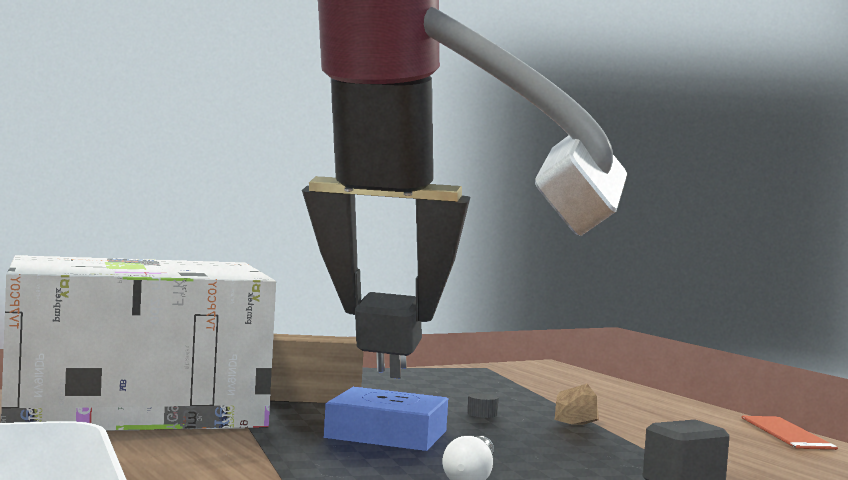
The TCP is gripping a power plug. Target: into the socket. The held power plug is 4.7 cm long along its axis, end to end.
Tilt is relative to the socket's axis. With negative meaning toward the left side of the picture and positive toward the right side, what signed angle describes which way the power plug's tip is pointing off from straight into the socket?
+5°
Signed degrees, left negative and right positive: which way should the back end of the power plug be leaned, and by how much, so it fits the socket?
+5°
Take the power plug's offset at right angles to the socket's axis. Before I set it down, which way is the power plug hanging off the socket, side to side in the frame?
Left
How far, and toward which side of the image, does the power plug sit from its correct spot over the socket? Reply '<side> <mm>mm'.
left 1.4mm
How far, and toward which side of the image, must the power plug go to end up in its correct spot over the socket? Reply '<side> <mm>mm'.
right 1.4mm
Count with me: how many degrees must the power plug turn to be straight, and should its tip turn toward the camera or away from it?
18 degrees, toward the camera.
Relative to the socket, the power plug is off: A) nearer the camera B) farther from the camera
A
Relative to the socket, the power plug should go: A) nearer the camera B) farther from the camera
B
